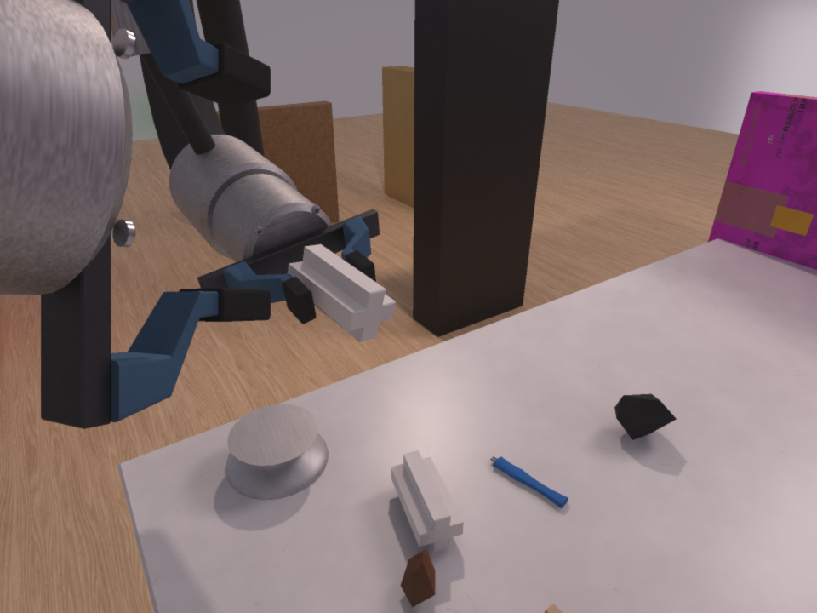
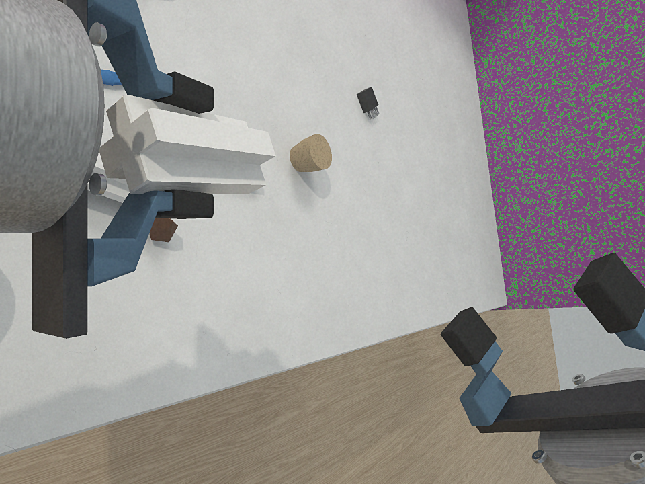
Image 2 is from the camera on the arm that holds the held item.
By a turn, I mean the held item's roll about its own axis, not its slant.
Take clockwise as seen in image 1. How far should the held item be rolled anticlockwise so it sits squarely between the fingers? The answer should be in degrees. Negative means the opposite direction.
18
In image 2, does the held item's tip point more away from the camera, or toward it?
Away
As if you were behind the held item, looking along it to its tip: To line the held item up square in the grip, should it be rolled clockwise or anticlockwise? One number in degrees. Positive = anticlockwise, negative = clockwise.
-18
